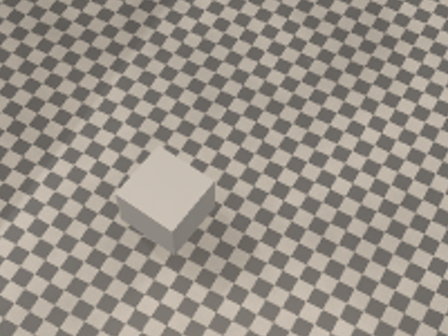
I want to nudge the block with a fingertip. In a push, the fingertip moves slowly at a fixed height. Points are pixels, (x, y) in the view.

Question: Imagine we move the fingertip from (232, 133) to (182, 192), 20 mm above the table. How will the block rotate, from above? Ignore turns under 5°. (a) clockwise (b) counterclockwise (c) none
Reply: a
